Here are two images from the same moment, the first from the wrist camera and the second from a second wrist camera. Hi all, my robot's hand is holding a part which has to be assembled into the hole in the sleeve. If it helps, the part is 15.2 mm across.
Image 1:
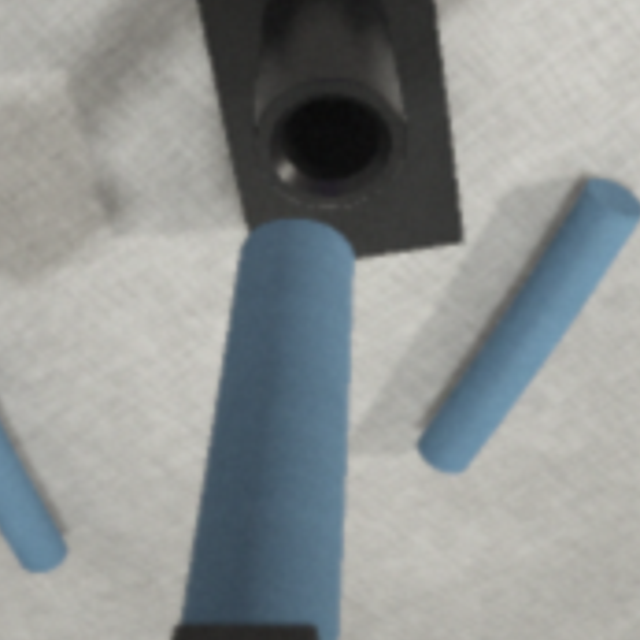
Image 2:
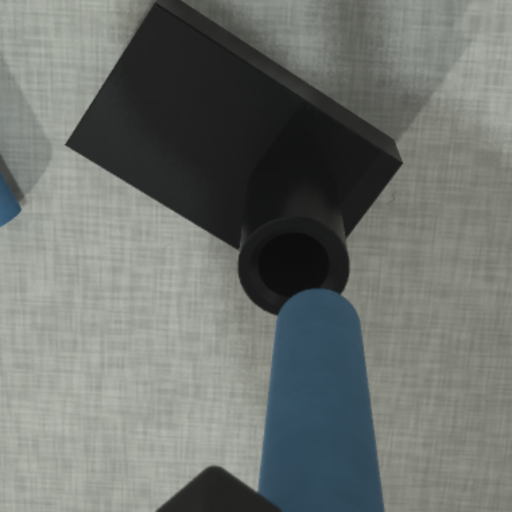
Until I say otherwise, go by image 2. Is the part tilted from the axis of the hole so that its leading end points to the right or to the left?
Right
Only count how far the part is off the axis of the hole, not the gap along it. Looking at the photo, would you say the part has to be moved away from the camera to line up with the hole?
Yes
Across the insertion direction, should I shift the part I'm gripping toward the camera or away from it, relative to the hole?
I should shift it away from the camera.
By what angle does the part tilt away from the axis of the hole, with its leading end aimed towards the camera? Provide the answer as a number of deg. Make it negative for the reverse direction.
-7
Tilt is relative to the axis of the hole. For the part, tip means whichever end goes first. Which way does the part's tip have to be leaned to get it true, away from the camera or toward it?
Toward
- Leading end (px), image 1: (296, 261)
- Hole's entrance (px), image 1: (330, 146)
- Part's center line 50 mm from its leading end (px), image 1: (263, 588)
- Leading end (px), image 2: (318, 329)
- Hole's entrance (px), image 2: (293, 269)
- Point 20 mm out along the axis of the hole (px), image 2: (295, 317)
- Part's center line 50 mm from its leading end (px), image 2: (319, 502)
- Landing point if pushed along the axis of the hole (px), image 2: (312, 254)
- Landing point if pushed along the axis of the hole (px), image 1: (297, 143)
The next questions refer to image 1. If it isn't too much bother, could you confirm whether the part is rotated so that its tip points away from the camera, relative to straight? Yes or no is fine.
No
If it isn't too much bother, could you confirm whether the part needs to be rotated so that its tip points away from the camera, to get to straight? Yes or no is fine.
Yes
